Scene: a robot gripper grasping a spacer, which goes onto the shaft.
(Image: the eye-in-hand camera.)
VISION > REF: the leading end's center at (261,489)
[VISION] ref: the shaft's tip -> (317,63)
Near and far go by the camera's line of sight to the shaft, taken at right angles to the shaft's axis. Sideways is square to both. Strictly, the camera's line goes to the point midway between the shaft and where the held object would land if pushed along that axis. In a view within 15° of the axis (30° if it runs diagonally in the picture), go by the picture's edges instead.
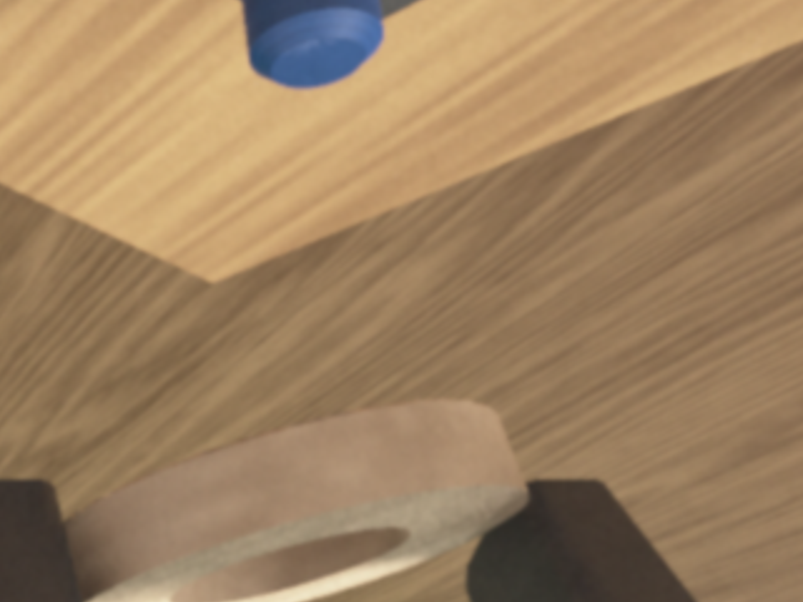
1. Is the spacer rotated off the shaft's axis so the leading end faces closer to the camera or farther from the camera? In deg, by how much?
closer, 6°
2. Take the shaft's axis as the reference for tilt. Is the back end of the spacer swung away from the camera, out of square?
Yes
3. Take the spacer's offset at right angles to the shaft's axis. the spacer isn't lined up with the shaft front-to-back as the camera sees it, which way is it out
back, away from the camera
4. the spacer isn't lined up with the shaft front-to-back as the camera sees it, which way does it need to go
forward, toward the camera
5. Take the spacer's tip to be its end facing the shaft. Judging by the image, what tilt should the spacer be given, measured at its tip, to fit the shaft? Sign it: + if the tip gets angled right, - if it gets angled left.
11°
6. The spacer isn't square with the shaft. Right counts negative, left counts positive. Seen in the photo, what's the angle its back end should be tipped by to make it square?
11°
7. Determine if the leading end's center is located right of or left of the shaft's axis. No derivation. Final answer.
left
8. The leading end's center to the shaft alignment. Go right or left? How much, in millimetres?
right, 7.4 mm
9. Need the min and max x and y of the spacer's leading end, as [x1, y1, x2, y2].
[41, 397, 496, 564]
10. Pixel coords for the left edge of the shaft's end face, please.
(270,73)
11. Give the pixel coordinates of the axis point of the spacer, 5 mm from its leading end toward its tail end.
(281,549)
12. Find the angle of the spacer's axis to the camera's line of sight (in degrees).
77°
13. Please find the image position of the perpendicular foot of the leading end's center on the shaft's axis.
(358,371)
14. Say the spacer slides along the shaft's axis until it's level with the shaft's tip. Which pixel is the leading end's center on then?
(231,224)
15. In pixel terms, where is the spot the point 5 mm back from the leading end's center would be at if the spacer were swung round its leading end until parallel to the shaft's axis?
(267,550)
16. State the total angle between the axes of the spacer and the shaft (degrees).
13°
